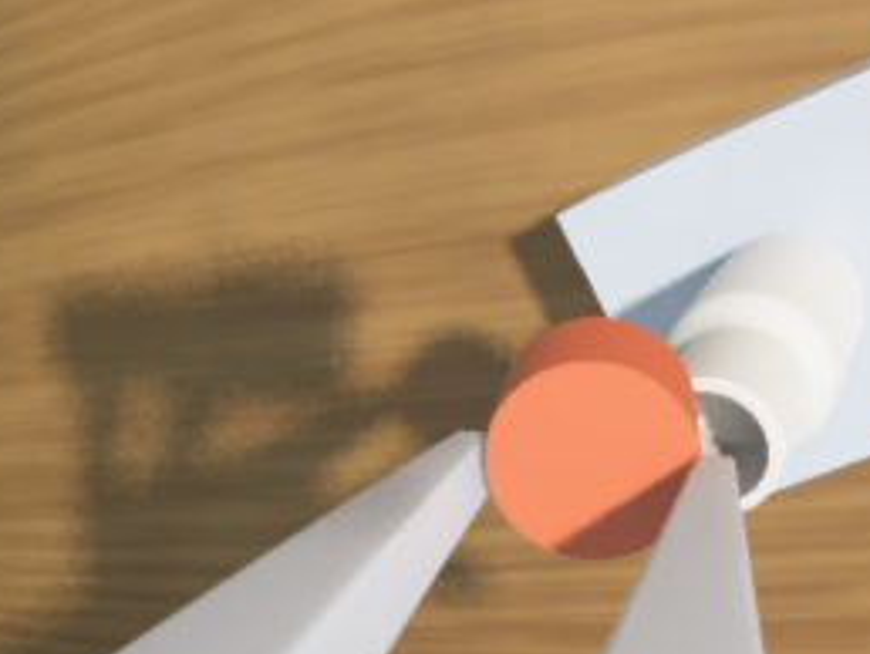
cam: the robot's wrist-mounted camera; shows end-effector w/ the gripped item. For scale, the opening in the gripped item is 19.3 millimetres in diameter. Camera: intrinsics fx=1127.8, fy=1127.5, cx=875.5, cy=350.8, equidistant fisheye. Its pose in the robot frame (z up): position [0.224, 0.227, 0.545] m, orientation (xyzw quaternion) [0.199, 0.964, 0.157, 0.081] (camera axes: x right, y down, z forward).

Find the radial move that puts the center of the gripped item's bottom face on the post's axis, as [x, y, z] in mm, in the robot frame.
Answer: [-8.9, 10.6, 0.0]
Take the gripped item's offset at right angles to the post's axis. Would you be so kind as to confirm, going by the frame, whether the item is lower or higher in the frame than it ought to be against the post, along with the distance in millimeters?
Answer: Higher, 6.0 mm
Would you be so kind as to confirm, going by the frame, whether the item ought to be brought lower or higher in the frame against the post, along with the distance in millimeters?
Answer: Lower, 6.0 mm
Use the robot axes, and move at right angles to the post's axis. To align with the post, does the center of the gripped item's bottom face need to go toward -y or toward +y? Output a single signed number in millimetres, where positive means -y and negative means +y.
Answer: -10.6
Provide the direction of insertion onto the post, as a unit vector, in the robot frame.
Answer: [0.00, 0.00, -1.00]
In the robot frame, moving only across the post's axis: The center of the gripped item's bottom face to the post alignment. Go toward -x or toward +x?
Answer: -x
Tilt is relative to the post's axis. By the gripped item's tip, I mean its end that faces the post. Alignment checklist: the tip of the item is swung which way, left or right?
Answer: left
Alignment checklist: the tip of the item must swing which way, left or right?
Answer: right
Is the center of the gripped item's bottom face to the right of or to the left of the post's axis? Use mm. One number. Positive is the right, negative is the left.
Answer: -12.4
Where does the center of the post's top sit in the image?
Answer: [708, 449]
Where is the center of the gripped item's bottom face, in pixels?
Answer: [599, 410]
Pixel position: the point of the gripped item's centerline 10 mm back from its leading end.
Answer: [595, 444]
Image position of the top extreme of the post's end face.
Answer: [703, 378]
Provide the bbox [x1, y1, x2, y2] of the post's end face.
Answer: [635, 378, 783, 516]
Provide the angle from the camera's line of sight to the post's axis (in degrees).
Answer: 28.3 deg
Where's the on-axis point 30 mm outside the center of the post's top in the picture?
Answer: [639, 574]
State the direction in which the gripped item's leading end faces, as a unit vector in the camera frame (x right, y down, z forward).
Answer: [-0.18, -0.34, 0.92]
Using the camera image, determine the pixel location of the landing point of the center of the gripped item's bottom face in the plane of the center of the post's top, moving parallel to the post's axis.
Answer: [607, 399]
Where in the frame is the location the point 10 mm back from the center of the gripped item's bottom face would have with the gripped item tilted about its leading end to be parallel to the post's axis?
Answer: [571, 444]
